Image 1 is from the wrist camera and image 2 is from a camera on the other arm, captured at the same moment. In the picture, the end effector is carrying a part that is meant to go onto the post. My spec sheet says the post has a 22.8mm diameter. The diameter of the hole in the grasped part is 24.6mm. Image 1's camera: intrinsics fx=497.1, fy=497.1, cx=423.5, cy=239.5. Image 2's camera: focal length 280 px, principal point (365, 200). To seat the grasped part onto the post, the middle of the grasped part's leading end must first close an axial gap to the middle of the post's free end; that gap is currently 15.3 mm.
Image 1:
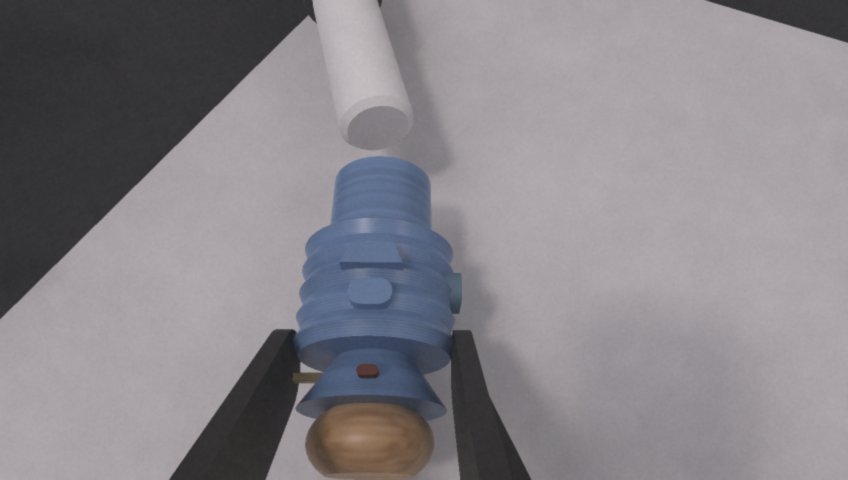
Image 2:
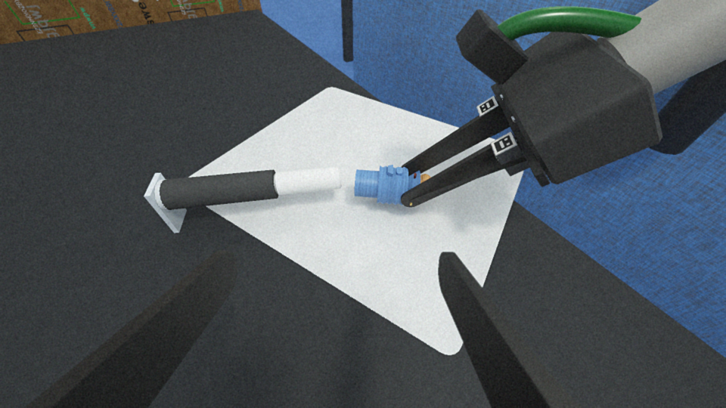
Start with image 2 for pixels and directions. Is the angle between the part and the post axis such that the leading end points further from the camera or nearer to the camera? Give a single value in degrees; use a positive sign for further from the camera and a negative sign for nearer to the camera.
10
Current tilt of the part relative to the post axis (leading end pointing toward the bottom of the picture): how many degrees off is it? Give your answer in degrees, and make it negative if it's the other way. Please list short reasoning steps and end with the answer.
Leading end at (355, 182)
50 mm back along its center line: (403, 186)
If it were straight, that would be at (401, 178)
The difference has a component of 8.0 px toward the bottom of the picture
At about 0.94 px/mm, that's 8.0 / 0.94 = 8.5 mm
Its rear end leans asin(8.5 / 50) = 10° that way, so its leading end points toward the top of the picture
Answer: -10
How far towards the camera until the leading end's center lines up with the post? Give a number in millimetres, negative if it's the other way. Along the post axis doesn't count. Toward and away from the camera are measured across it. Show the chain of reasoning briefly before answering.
Image 2: leading end at (355, 182), post at (340, 177)
Image 1: leading end at (383, 186), post at (378, 129)
Let g be the gap along the axis, d the offset away from image 2's camera, and s the offset downward in image 2
s ≈ 7.1 mm
In image 2 it looks 15.1 mm out along the axis: 1.0 g - 0.05 d = 15.1
In image 1 it looks -2.9 mm across the axis (right is positive): 0.64 d - 0.77 s = -2.9
Solving: g = 15.3 mm, d = 4.0 mm
Answer: 4.0
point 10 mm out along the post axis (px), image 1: (385, 154)
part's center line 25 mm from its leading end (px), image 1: (379, 260)
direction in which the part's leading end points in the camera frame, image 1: [0.00, -0.87, 0.50]
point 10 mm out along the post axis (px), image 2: (350, 176)
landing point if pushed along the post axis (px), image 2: (341, 184)
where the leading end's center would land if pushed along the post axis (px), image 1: (373, 147)
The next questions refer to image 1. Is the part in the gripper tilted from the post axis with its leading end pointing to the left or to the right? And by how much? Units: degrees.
14 deg right
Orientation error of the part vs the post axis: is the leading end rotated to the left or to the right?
right
